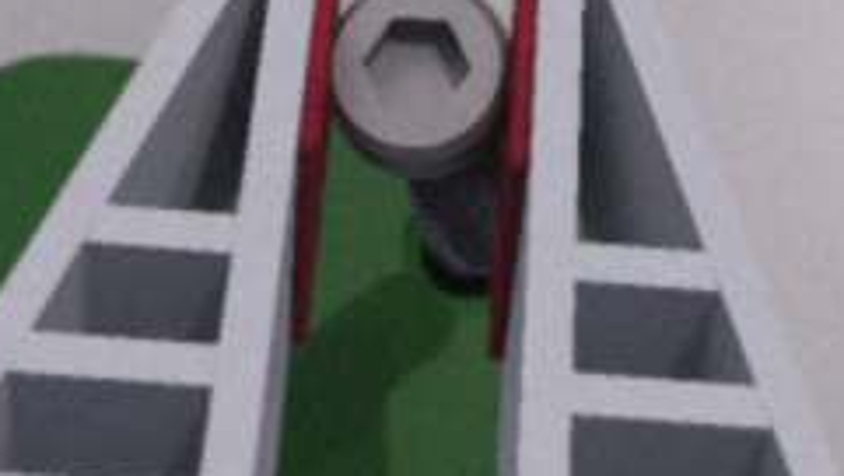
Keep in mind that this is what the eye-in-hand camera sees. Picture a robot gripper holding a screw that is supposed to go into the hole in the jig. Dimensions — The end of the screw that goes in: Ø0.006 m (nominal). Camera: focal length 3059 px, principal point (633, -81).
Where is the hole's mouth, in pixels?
(469, 247)
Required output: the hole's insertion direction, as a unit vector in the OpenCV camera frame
[-0.09, 0.29, 0.95]
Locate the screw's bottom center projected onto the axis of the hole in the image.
(475, 215)
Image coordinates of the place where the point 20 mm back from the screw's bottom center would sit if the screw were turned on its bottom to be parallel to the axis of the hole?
(488, 155)
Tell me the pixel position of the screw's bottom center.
(474, 227)
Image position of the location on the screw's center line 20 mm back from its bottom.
(447, 150)
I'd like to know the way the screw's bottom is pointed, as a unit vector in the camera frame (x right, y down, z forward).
[0.03, 0.30, 0.95]
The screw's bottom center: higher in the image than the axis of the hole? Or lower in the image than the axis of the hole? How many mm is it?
1 mm lower
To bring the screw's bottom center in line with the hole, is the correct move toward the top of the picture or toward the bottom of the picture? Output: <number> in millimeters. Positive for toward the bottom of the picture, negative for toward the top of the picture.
-1
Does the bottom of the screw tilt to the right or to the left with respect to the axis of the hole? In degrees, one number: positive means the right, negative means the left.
6
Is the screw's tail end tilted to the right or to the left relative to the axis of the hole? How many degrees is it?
6° left
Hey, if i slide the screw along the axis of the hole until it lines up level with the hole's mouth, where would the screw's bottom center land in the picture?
(468, 259)
